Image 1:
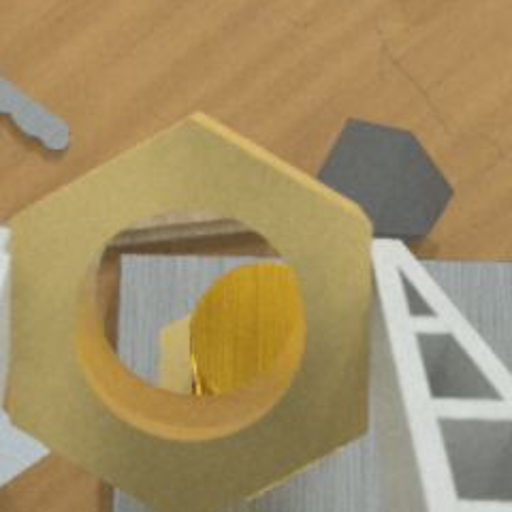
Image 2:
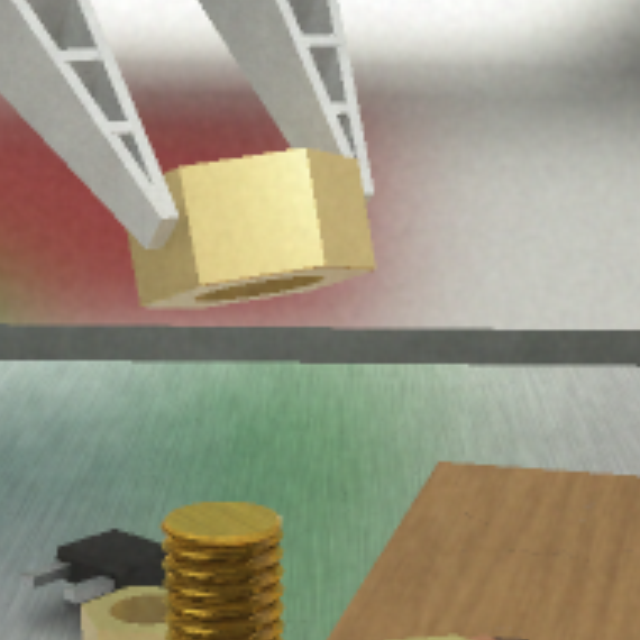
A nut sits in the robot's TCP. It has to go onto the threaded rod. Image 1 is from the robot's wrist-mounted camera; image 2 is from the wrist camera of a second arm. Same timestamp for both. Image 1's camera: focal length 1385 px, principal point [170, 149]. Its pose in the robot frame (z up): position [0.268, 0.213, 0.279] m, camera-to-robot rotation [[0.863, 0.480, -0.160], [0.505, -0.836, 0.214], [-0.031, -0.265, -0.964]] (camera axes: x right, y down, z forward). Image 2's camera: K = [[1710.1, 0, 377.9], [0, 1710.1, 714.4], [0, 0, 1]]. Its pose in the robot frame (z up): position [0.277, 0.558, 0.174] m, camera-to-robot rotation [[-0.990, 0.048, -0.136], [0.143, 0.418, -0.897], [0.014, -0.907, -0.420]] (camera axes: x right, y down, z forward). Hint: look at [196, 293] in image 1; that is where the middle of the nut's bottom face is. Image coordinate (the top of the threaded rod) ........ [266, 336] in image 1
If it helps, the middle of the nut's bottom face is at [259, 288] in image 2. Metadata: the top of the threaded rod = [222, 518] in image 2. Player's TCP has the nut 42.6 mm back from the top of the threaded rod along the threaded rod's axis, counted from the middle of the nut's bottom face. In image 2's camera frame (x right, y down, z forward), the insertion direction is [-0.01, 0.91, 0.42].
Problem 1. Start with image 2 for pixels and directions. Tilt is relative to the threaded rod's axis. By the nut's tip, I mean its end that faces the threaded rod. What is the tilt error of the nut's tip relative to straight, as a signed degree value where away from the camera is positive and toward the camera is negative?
-17°
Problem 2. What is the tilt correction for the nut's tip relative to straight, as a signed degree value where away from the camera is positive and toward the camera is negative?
+17°
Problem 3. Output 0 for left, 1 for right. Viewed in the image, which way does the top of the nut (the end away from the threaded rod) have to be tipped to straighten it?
1
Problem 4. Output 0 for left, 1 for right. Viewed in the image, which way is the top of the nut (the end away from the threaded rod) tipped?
0
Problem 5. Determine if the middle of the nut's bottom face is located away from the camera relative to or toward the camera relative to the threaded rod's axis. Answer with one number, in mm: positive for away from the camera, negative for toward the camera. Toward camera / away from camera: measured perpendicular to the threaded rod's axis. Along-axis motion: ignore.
6
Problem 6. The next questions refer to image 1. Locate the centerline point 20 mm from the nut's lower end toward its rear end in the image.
[188, 324]
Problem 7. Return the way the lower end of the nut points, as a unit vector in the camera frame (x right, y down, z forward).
[0.06, -0.06, 1.00]
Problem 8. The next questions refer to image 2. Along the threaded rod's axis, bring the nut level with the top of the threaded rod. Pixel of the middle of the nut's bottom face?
[262, 508]
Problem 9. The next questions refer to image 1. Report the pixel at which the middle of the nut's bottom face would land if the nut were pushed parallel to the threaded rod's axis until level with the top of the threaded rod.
[200, 340]
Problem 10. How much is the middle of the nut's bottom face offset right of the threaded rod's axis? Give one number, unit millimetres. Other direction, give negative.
-10
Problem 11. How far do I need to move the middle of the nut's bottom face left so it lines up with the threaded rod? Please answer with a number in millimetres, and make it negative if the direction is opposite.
-10
